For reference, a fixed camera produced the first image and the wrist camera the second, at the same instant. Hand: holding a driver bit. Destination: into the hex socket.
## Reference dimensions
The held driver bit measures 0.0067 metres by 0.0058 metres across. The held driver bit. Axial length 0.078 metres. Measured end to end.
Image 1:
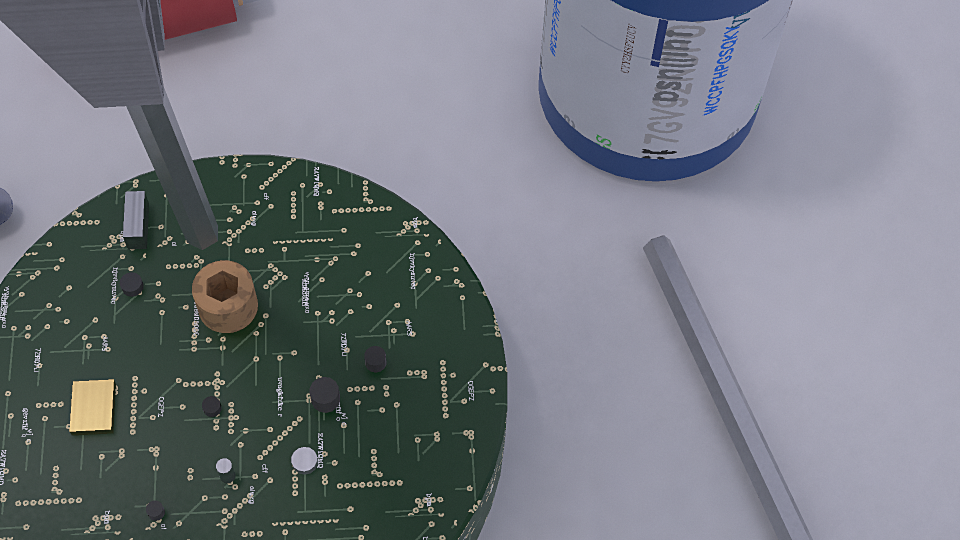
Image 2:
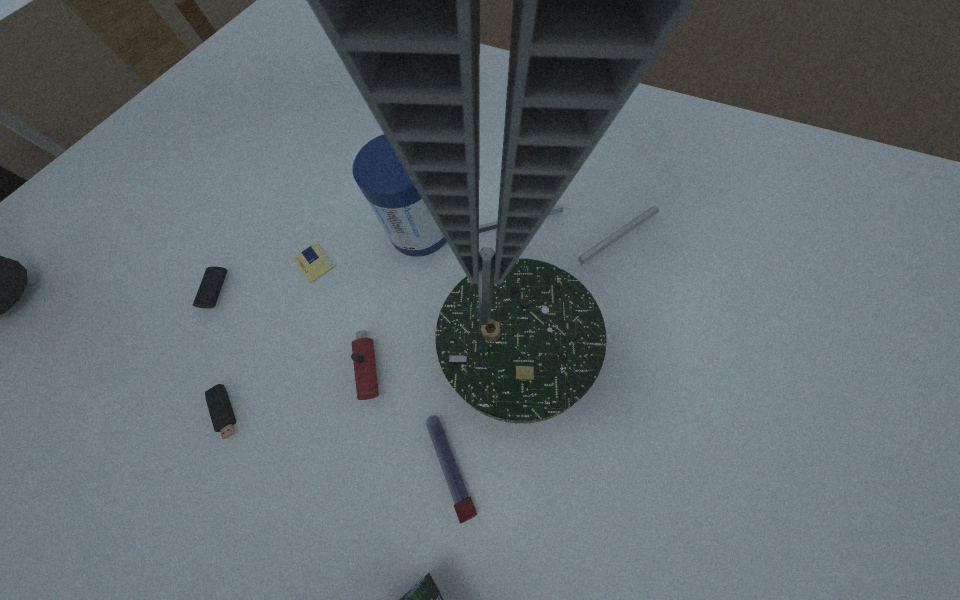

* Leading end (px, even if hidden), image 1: [202, 234]
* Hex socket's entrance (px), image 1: [222, 286]
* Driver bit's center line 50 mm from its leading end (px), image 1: [150, 110]
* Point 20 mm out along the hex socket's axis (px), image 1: [207, 237]
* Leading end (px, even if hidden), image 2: [484, 320]
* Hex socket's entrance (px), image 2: [490, 328]
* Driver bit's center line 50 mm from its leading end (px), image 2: [485, 284]
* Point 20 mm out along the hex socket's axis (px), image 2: [488, 316]
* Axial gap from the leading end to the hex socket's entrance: 17.1 mm
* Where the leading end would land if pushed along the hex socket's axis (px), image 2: [486, 330]
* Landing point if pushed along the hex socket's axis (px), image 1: [215, 276]

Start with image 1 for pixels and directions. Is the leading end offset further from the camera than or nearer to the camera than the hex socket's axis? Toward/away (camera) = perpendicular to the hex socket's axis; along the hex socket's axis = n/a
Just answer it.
Further

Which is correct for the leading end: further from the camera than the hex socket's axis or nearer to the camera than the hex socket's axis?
Further

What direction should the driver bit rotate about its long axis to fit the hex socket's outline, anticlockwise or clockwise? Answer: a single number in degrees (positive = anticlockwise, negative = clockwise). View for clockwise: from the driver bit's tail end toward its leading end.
0

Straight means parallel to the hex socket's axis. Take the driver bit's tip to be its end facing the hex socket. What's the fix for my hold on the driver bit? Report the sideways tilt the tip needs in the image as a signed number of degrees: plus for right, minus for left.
-3°

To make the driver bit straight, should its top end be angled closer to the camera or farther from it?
It should be angled farther from the camera.

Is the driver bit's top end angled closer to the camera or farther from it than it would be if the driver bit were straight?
It's angled closer to the camera.

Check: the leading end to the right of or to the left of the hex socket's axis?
Left

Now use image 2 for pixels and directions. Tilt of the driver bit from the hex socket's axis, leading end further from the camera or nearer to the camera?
Further

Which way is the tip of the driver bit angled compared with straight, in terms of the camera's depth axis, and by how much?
Away from the camera, 2°
